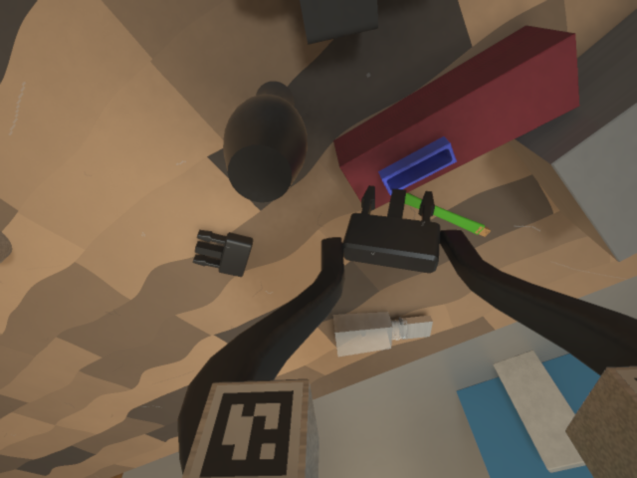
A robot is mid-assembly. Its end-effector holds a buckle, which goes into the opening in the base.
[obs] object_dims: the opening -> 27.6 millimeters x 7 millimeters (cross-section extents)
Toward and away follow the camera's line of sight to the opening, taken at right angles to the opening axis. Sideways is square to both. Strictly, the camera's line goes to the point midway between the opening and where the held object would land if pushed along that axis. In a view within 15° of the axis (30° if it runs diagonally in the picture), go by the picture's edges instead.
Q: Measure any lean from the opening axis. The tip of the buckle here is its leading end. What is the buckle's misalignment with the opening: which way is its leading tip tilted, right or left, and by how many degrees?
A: Right, 22 degrees
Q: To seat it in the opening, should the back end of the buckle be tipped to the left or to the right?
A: right
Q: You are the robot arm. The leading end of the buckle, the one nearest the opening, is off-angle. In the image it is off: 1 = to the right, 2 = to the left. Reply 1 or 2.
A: 1
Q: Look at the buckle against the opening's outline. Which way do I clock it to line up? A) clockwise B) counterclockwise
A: B
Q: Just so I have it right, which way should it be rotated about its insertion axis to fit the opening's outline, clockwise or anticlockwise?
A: Anticlockwise
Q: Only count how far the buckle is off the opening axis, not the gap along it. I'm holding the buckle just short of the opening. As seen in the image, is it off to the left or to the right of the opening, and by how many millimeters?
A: To the left, 11 mm
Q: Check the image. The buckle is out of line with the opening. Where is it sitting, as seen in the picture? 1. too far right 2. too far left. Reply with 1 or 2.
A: 2
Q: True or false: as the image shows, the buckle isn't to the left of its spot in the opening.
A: False
